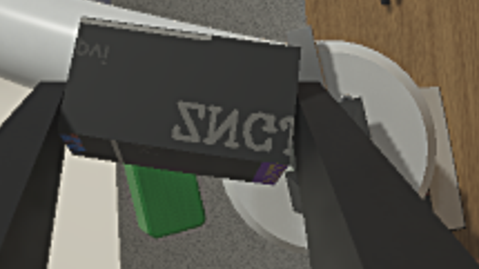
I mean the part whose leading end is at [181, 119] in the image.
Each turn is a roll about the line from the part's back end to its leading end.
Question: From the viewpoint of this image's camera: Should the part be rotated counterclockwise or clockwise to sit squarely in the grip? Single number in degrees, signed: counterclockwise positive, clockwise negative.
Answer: 8.6
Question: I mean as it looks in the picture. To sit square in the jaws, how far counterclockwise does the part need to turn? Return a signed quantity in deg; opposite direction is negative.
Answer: 8.6
